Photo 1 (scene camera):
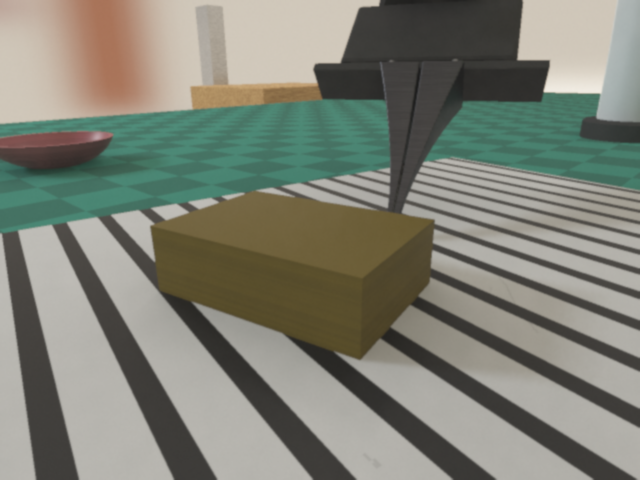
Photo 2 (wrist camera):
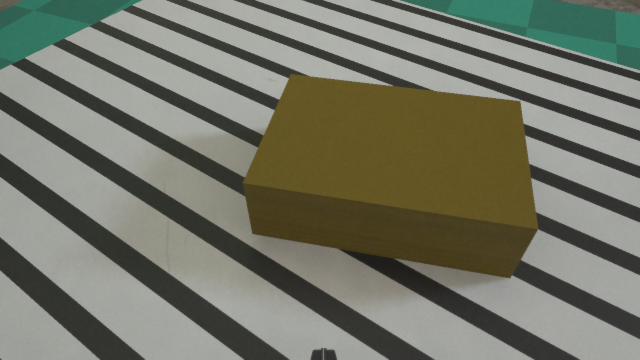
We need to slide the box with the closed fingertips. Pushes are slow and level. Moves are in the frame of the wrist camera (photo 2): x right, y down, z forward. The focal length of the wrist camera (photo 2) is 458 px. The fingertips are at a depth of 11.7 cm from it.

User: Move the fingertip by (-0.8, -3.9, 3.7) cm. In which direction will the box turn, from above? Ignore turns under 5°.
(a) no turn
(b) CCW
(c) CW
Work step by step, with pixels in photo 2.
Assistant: The push goes from (323, 355) to (299, 196).
In photo 2, it goes mostly up.
The center of mass is at (389, 166). Projected to the push's height, it's at (388, 173).
The push's line passes left of the center of mass.
Pushing up, left of the center of mass, turns it clockwise.
Answer: c
